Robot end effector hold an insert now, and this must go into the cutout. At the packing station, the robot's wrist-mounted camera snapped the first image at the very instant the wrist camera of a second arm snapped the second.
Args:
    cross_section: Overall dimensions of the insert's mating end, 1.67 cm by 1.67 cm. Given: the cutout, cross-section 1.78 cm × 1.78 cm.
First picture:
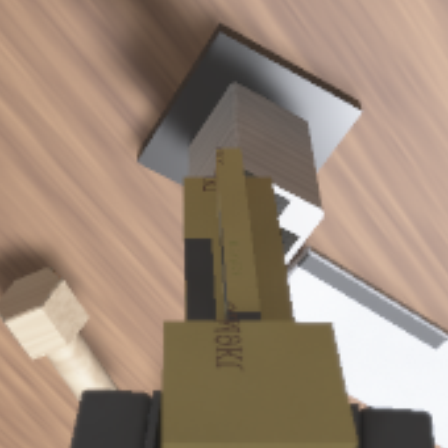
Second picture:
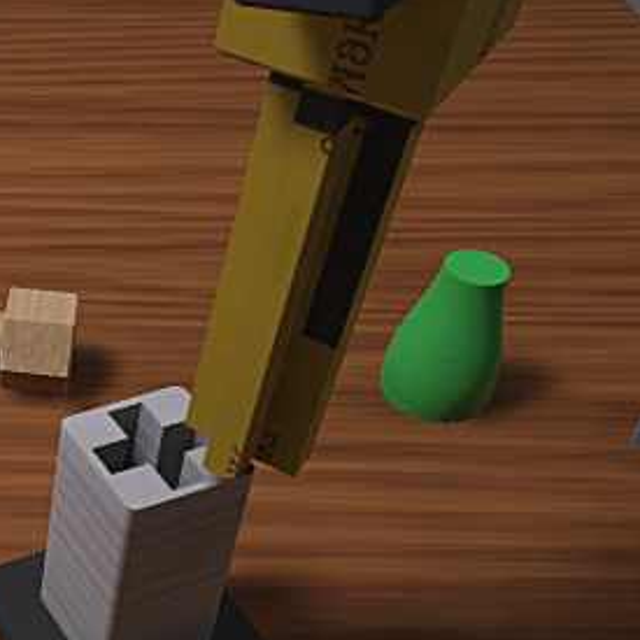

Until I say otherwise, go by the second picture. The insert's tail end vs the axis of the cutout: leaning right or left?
right

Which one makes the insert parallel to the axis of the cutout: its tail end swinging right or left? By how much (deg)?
1.6° left

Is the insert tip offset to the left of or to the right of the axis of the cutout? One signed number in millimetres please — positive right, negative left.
+11.8

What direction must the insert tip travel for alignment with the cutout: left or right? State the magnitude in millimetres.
11.8 mm left

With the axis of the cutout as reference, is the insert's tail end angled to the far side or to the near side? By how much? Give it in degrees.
2.0° to the near side

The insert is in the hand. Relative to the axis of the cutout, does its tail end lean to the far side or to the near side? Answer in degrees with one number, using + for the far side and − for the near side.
-2.0

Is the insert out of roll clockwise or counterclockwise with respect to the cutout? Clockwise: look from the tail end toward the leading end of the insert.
counterclockwise

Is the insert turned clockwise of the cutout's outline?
No.

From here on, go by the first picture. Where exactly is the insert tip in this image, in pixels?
(227, 185)

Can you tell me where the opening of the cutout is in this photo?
(254, 227)

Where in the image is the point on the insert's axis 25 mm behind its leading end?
(232, 253)

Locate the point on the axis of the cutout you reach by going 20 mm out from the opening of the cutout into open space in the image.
(258, 286)

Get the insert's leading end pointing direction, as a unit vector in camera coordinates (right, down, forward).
[-0.02, -0.52, 0.85]

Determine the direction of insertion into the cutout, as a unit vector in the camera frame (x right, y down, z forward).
[0.00, -0.56, 0.83]

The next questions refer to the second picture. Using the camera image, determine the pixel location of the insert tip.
(244, 445)

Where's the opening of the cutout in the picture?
(156, 444)

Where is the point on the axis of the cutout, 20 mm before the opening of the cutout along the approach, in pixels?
(177, 333)

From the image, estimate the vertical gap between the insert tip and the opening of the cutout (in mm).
1.5

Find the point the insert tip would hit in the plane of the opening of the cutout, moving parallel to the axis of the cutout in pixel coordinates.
(242, 453)

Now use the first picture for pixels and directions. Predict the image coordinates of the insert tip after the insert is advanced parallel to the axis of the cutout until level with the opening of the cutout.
(226, 181)
